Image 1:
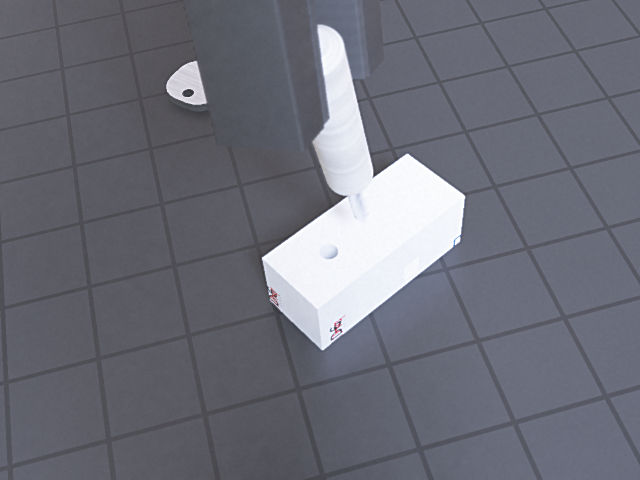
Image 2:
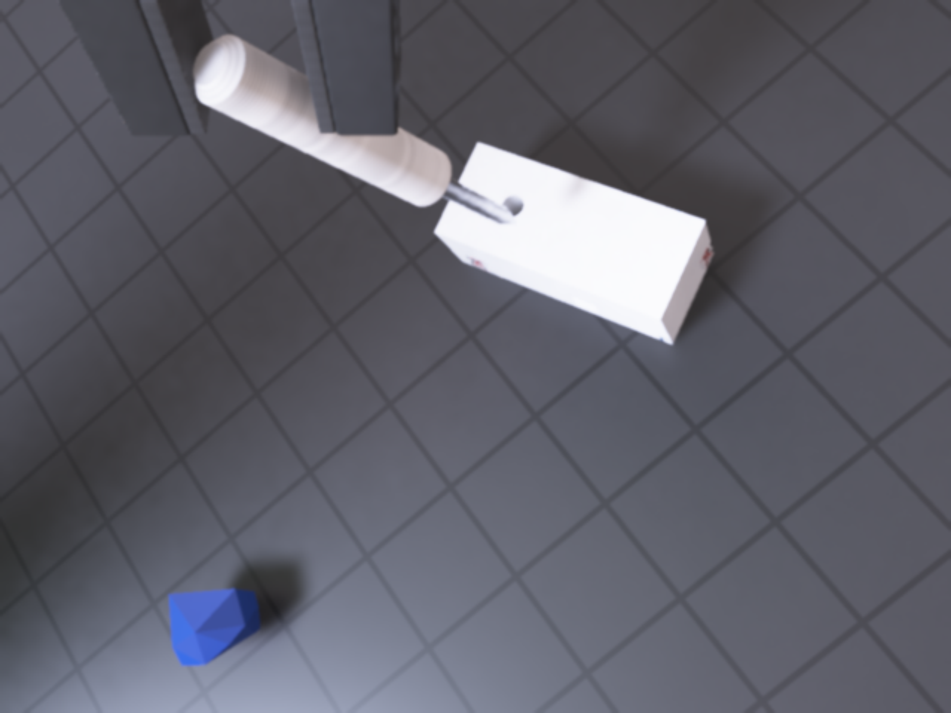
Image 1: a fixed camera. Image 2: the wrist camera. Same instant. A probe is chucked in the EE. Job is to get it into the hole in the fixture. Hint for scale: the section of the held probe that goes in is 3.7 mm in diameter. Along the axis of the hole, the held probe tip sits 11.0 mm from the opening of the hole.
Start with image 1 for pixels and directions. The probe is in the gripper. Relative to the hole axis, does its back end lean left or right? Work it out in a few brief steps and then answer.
Leading end at (363, 222)
50 mm back along its center line: (335, 126)
If it were straight, that would be at (358, 64)
The difference has a component of 27.7 px left
At about 5.12 px/mm, that's 27.7 / 5.12 = 5.4 mm
Its back end leans asin(5.4 / 50) = 6° that way, so its leading end points right
Answer: left
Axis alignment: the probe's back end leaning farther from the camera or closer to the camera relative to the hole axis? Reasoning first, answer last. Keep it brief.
If it were straight, the probe would be seen about 39° from end-on
It's seen about 23° from end-on
Its back end leans 39 - 23 = 16° closer to the camera, so its leading end points farther from the camera
Answer: closer
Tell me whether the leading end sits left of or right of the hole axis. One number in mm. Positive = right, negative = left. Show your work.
Leading end at (363, 222), hole at (329, 251)
Gap along the axis ≈ 11.0 mm
Pushed straight in, it lands at (364, 249)
Its miss has a component of 35.9 px right
Scale that way ≈ 3.91 px/mm
Offset = 35.9 / 3.91 = 9.2 mm
Answer: 9.2
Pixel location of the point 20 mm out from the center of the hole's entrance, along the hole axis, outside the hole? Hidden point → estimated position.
(324, 200)
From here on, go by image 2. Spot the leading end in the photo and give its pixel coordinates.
(516, 223)
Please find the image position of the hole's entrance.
(512, 205)
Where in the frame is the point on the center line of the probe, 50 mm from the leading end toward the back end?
(344, 134)
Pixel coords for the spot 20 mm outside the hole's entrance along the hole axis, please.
(485, 167)
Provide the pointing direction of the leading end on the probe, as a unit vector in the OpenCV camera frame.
[0.58, 0.18, 0.80]
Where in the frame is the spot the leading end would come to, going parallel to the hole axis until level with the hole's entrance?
(530, 242)
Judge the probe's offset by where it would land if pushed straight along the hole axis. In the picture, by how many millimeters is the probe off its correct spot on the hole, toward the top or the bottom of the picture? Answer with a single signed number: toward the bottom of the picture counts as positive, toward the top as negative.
+8.4 mm
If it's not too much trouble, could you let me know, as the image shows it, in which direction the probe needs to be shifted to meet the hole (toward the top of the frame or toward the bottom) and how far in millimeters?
Toward the top of the frame, 8.4 mm
